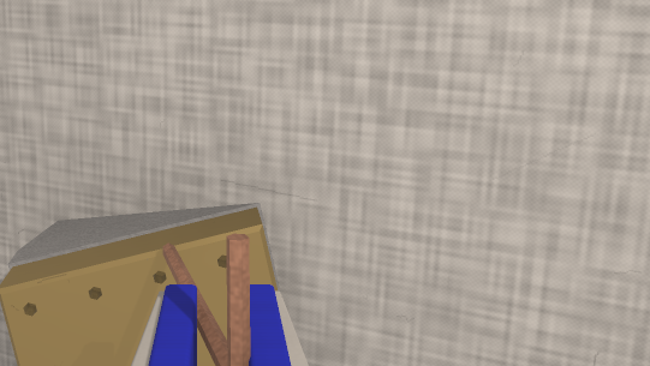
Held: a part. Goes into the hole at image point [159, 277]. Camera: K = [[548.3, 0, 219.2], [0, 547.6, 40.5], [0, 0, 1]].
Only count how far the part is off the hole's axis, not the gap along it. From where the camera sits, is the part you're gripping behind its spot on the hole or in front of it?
In front
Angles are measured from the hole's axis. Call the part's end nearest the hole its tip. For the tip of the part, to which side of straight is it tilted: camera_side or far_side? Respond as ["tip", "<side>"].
["tip", "far_side"]
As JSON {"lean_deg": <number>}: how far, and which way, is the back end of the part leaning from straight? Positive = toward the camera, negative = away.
{"lean_deg": 7}
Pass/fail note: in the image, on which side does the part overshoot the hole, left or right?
Right
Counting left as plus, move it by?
1 mm
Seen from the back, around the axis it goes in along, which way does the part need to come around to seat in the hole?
Counterclockwise
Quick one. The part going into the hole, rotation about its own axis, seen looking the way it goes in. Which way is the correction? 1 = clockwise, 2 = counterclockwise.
2
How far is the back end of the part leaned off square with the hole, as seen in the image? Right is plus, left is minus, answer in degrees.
11°
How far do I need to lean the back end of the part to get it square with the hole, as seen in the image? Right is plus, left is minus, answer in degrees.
-11°
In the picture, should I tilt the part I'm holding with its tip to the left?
No
